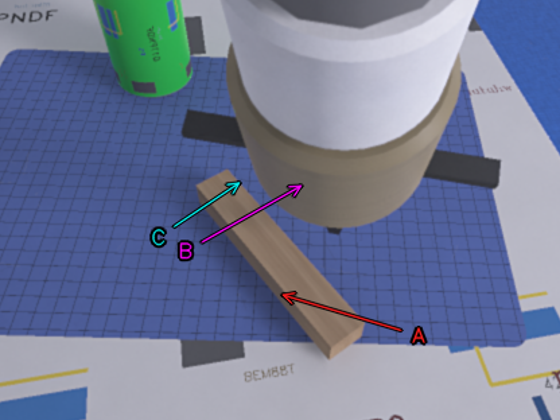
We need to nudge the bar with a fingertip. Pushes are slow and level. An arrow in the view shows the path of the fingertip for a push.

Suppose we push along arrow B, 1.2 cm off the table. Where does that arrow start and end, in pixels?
From (202, 242) to (300, 186)

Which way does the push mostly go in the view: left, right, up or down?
right

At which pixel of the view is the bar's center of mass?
(273, 256)

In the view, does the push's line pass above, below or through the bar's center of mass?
Above it

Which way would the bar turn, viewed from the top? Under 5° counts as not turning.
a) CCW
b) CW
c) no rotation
b
